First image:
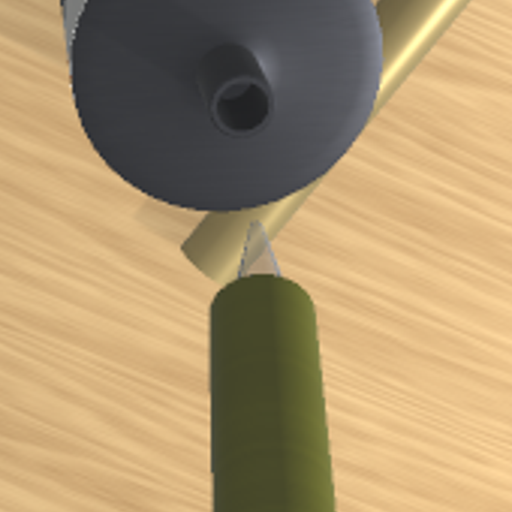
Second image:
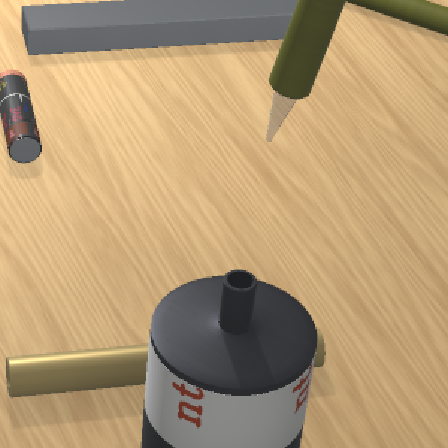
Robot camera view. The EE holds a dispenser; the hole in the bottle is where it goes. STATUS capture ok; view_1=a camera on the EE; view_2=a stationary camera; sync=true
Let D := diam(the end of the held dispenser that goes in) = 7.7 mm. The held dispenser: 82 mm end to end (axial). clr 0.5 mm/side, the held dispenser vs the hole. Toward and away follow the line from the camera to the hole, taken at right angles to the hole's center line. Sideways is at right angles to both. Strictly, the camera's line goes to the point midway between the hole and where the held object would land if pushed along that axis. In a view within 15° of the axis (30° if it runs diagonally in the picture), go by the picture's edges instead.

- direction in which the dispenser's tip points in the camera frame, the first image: [0.14, -0.57, 0.81]
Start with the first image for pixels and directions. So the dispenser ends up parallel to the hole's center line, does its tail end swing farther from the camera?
no
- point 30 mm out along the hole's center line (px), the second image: [249, 207]
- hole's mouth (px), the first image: [242, 106]
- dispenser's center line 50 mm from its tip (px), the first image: [273, 498]
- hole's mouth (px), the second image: [240, 280]
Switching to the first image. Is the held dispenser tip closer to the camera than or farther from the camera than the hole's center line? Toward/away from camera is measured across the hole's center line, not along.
closer
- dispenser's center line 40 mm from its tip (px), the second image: [313, 23]
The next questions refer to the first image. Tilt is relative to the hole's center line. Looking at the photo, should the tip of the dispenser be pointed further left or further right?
It should be pointed further left.
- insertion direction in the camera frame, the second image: [-0.08, 0.74, 0.67]
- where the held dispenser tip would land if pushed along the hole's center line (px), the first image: [202, 84]
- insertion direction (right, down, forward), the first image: [0.06, -0.37, 0.93]
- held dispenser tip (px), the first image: [256, 225]
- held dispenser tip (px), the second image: [268, 140]
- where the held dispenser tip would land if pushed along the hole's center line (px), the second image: [248, 295]
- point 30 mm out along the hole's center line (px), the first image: [270, 168]
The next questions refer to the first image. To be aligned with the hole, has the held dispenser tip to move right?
yes
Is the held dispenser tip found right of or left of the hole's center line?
left
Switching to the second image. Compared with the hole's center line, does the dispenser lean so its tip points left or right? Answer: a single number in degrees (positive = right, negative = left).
-12
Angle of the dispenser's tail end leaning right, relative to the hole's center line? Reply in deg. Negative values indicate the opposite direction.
12
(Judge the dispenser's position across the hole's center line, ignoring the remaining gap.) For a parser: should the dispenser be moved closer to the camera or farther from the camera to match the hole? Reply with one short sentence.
It should be moved farther from the camera.
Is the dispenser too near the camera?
Yes
